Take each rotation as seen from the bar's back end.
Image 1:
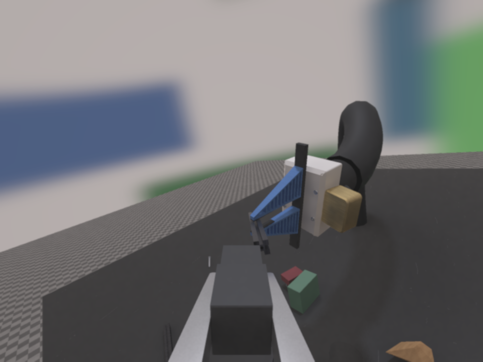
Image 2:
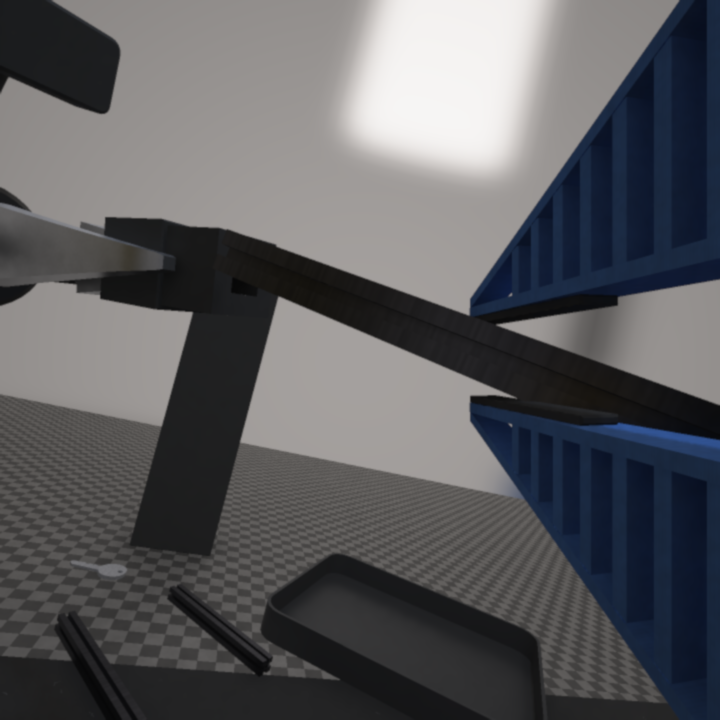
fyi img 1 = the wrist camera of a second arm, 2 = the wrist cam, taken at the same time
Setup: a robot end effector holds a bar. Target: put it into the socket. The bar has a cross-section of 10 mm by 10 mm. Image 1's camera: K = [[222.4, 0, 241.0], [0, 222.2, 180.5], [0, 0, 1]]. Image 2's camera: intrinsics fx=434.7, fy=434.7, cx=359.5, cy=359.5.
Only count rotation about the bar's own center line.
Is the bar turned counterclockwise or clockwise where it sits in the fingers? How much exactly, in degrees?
6.9° clockwise
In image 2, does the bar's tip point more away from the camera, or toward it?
away
